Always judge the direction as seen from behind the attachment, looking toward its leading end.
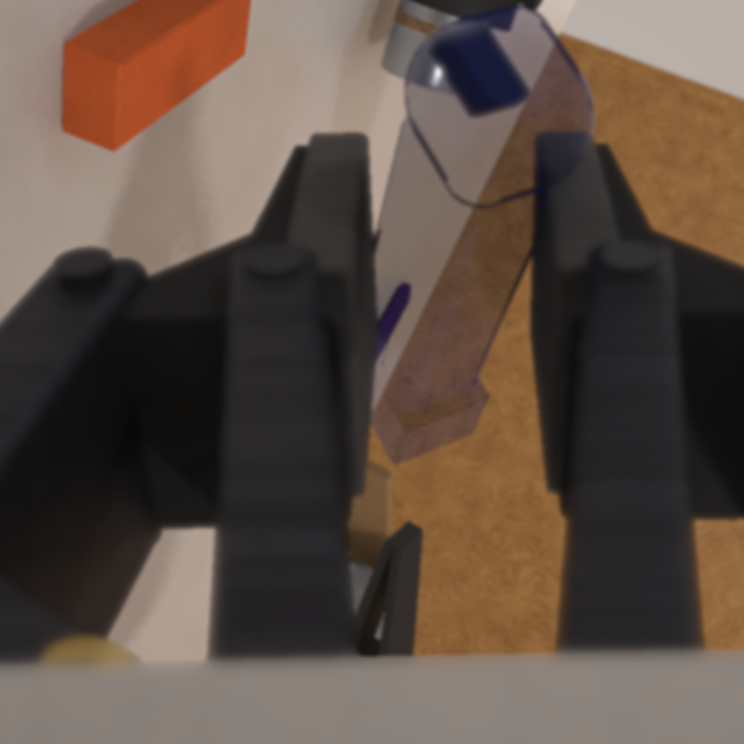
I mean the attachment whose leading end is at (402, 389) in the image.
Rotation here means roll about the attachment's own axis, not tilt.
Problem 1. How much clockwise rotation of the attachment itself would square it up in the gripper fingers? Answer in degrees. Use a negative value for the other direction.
27

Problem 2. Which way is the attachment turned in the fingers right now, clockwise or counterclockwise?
Counterclockwise

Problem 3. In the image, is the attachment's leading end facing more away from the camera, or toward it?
Away
